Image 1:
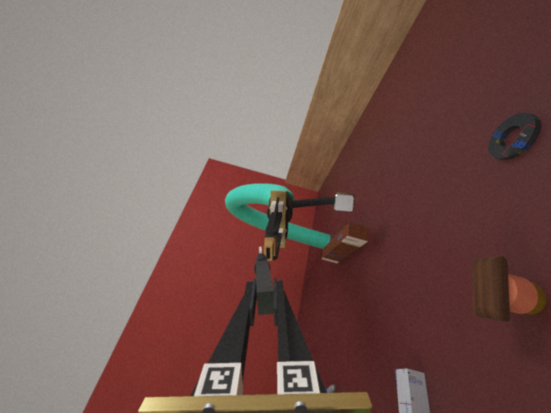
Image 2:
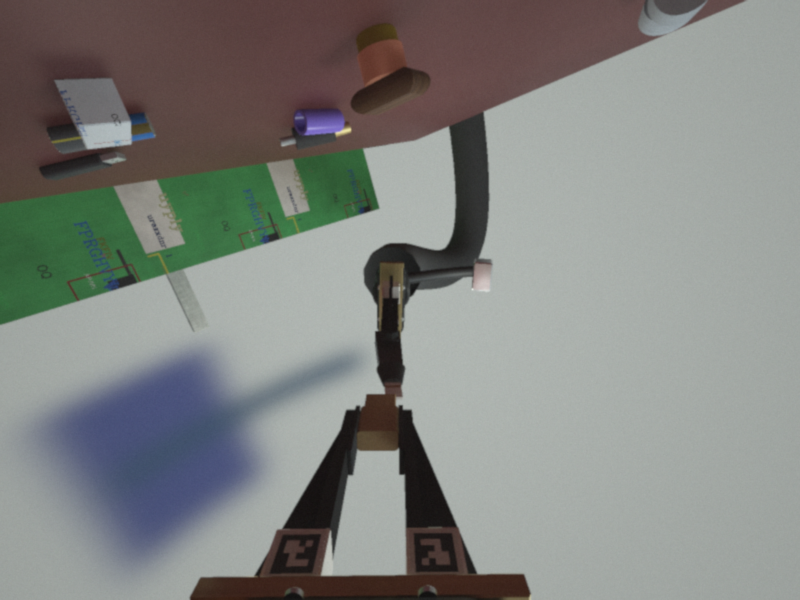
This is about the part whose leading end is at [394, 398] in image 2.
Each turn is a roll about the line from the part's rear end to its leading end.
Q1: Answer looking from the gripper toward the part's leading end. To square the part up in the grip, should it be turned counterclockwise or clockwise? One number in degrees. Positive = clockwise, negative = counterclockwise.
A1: 0

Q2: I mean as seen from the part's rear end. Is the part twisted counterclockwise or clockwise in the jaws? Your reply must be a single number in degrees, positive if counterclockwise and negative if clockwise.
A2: 0

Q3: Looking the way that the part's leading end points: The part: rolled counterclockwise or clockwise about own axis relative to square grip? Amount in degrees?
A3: 0°
